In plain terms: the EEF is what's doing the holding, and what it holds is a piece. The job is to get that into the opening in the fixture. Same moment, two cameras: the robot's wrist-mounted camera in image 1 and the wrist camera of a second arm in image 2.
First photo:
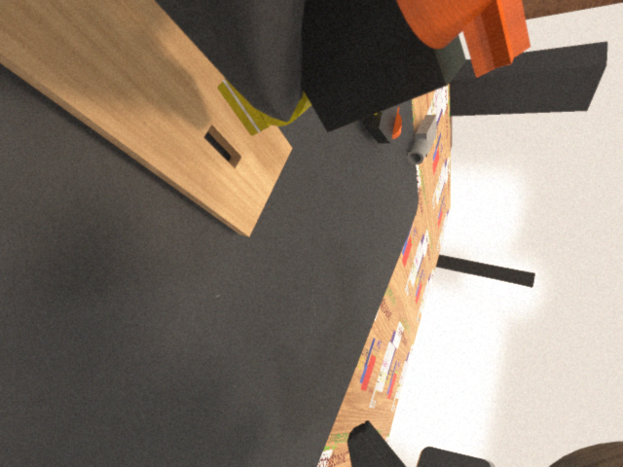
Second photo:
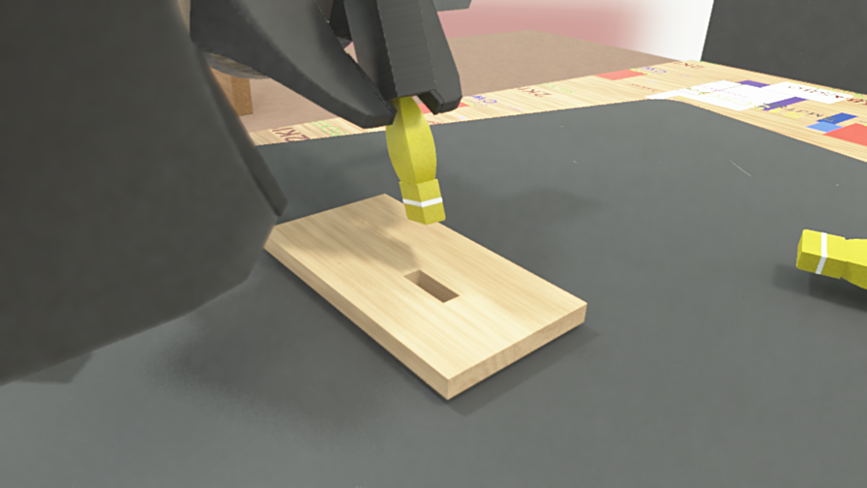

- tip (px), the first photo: (240, 108)
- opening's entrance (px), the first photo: (224, 147)
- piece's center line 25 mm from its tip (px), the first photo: (290, 71)
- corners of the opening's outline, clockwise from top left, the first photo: (211, 124), (241, 156), (235, 169), (203, 137)
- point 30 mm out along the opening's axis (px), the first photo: (297, 149)
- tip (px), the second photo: (425, 219)
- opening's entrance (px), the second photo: (430, 285)
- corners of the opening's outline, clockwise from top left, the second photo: (402, 276), (419, 269), (460, 295), (443, 303)
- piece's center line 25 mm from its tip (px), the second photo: (404, 120)
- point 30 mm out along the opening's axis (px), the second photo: (434, 170)
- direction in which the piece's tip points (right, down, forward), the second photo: [0.21, 0.96, 0.20]
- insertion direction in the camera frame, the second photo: [-0.03, 0.88, 0.47]
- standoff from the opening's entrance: 0.012 m
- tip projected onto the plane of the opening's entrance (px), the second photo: (425, 262)
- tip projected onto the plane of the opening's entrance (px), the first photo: (212, 111)
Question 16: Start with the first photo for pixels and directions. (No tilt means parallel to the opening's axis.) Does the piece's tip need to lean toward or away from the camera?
It needs to lean toward the camera.
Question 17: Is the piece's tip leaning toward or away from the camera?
It's leaning away from the camera.
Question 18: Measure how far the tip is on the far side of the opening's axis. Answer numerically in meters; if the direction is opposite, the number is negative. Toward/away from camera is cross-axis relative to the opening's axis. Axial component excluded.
-0.003
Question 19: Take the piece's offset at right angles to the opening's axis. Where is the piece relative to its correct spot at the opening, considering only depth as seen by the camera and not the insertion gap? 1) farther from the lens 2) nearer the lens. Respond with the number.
2
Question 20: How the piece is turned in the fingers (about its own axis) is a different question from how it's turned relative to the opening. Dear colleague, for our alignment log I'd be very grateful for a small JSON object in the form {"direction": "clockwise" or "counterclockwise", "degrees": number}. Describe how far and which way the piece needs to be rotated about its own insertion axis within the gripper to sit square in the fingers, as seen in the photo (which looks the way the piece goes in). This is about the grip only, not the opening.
{"direction": "counterclockwise", "degrees": 19}
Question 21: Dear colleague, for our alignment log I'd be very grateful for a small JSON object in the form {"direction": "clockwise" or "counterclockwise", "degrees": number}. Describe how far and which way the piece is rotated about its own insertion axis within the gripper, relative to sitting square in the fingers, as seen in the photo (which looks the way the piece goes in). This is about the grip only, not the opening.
{"direction": "clockwise", "degrees": 19}
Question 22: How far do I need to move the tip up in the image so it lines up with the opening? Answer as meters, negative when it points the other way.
-0.011
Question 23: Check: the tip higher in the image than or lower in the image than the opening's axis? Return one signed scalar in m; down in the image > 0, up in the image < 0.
-0.011
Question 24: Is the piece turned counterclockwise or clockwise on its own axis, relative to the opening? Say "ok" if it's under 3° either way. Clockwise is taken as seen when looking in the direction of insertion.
clockwise
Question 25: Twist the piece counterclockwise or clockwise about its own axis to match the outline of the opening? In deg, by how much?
19° counterclockwise
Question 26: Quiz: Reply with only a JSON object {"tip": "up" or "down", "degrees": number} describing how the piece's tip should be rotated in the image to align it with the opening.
{"tip": "up", "degrees": 14}
